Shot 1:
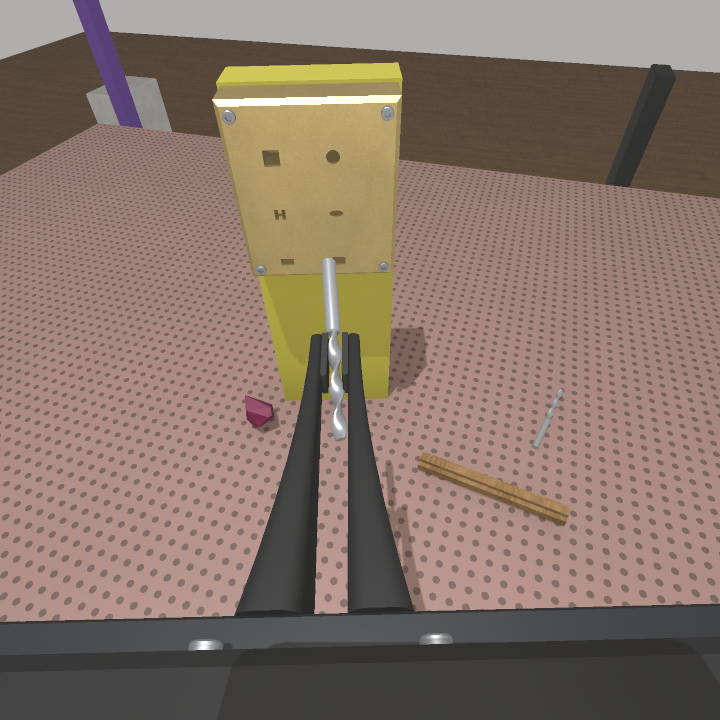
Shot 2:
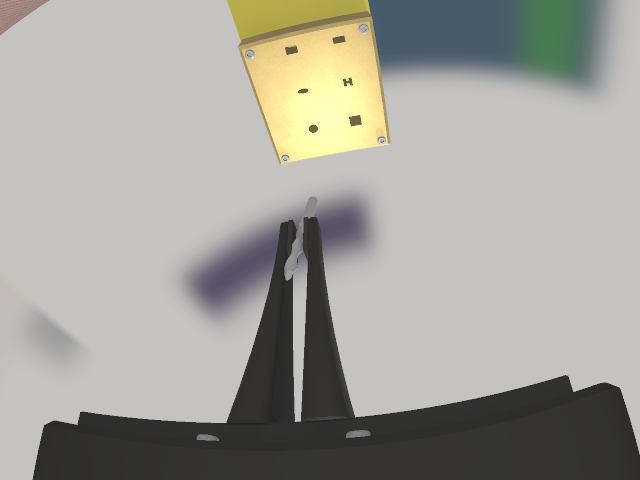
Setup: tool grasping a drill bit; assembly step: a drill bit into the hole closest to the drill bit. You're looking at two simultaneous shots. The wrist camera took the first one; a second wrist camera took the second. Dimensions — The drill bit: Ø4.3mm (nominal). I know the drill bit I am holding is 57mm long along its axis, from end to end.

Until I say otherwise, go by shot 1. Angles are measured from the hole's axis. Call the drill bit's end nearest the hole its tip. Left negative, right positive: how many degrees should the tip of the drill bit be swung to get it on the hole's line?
5°
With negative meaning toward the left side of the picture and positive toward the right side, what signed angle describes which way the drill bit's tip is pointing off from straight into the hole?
-5°
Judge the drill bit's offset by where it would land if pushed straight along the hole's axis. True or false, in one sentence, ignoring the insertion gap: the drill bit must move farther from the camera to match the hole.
False, it must not move farther from the camera.
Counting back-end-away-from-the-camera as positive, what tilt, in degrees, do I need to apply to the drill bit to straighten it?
-18 degrees
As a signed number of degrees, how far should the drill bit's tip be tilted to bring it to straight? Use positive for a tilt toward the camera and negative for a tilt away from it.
-18°
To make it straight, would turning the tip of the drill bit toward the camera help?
No
